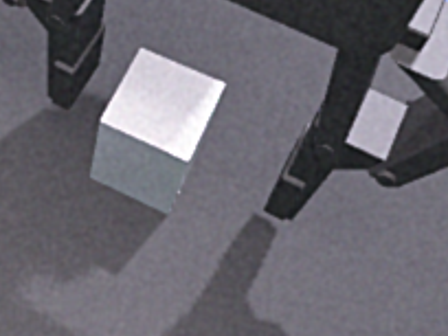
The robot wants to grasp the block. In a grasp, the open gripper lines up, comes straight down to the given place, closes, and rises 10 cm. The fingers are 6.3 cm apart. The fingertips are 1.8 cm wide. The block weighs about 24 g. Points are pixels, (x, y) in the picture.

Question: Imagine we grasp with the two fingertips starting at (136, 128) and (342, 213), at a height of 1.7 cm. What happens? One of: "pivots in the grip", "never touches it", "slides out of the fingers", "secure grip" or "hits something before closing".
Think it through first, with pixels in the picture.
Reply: Way in: a finger hits the block at (113, 117).
Answer: hits something before closing
